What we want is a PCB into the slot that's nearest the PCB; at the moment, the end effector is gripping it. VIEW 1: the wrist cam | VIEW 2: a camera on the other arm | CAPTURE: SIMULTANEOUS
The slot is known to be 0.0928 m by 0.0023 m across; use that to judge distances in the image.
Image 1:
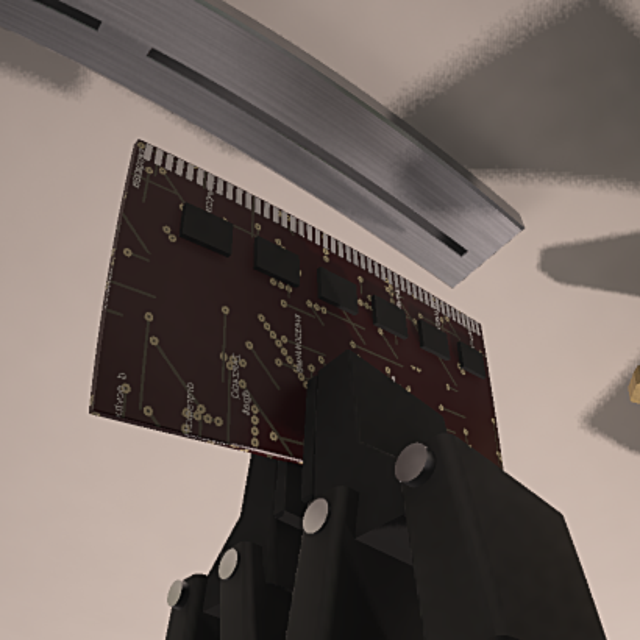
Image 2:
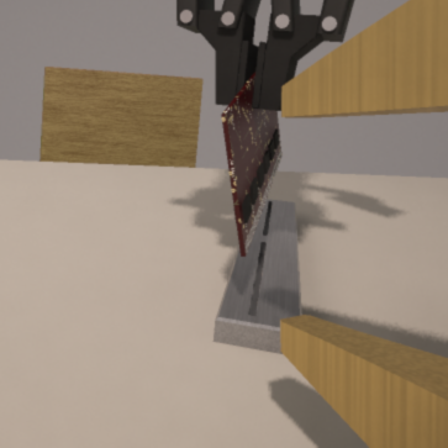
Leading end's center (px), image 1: (344, 246)
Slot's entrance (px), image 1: (322, 154)
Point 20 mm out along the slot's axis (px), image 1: (318, 195)
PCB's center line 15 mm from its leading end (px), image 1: (348, 310)
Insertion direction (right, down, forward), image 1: [0.01, -0.81, 0.59]
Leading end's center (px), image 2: (265, 197)
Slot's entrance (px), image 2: (259, 271)
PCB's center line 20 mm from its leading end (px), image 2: (259, 148)
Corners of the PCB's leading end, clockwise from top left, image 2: (278, 158), (281, 158), (247, 253), (242, 253)
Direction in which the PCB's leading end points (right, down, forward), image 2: [0.17, 0.94, 0.29]
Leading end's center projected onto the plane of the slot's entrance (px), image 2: (257, 277)
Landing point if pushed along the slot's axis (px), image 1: (345, 171)

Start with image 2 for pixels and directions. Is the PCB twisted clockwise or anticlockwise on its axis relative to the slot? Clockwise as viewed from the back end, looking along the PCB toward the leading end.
Clockwise

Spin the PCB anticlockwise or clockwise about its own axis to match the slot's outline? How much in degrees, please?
Anticlockwise, 6.3°

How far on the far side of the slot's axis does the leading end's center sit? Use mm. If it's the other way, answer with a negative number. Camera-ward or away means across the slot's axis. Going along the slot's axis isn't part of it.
-7

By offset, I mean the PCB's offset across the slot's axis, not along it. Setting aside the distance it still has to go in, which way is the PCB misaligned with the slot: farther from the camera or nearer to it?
Nearer

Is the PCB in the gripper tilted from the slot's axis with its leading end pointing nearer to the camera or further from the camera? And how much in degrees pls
Further, 13.1°

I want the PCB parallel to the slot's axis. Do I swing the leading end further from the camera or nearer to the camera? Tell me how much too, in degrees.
Nearer, 13.1°

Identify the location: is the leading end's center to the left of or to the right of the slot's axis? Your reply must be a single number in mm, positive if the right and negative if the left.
-1

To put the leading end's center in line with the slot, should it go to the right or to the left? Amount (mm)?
Right, 1 mm

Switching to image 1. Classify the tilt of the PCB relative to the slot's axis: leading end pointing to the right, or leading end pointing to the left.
Left

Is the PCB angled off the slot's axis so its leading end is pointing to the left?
Yes

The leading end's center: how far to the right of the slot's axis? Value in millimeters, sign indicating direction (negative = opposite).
6

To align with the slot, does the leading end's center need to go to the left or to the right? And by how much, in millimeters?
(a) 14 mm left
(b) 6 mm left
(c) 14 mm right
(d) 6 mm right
b
